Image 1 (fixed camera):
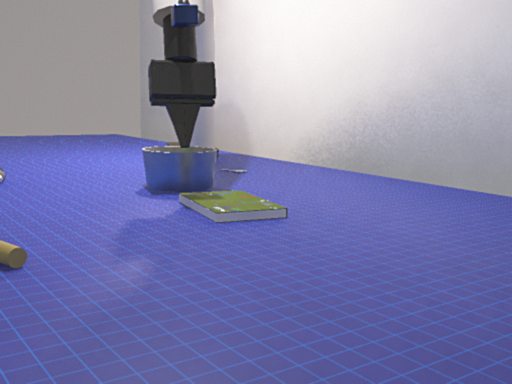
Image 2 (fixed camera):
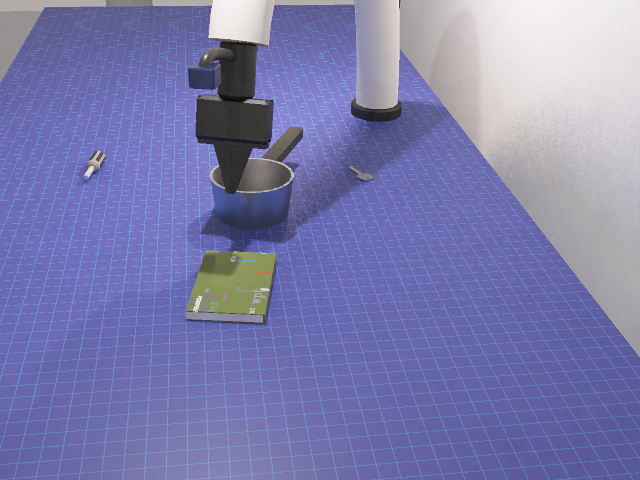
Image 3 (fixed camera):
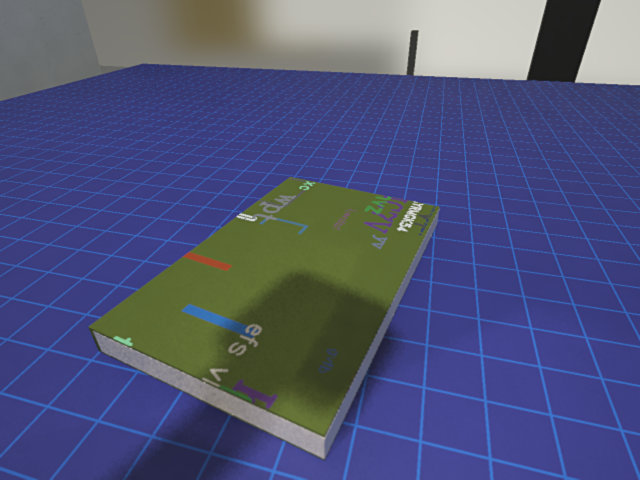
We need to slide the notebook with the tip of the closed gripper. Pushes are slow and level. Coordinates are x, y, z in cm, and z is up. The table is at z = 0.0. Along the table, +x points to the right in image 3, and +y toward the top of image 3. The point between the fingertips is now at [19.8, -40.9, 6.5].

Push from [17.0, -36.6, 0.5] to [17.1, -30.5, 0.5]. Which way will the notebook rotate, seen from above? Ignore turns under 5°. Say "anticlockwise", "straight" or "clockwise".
clockwise
